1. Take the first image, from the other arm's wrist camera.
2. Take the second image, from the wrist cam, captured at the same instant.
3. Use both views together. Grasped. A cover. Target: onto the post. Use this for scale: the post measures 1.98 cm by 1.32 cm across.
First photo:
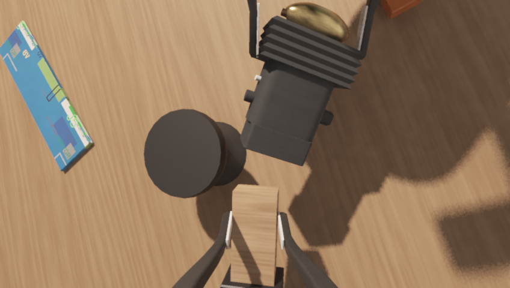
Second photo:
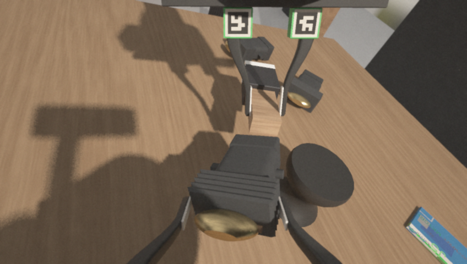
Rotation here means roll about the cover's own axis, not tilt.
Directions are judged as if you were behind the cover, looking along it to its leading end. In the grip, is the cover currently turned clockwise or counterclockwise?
counterclockwise
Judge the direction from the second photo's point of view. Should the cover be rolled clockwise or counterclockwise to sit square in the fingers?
clockwise
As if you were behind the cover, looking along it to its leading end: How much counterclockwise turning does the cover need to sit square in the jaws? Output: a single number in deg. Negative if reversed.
-7
